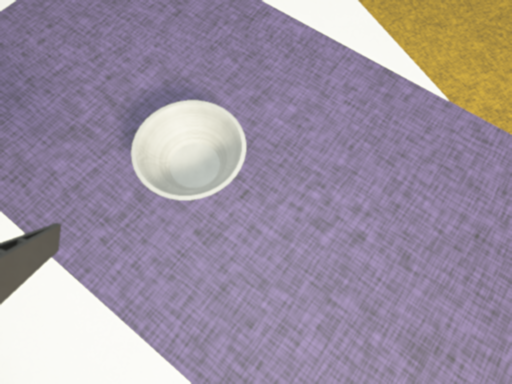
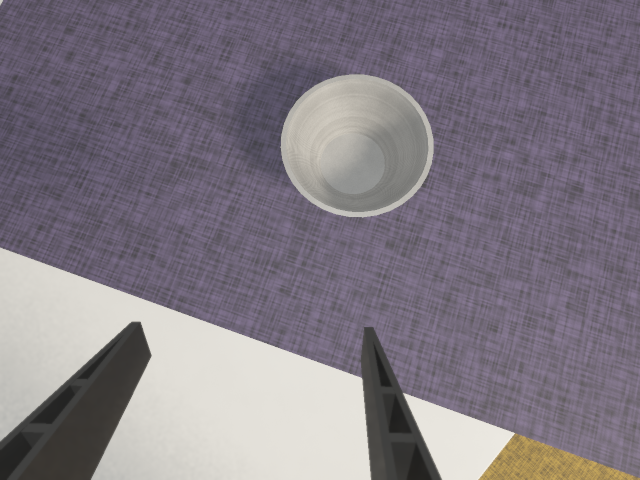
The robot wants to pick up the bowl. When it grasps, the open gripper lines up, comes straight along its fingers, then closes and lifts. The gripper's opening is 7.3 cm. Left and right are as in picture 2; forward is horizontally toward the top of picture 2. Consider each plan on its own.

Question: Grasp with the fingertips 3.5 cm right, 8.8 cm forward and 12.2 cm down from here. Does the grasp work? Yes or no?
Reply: No

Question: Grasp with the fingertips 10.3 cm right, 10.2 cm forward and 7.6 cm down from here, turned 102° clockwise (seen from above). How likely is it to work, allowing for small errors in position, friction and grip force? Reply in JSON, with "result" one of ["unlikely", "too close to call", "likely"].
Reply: {"result": "unlikely"}
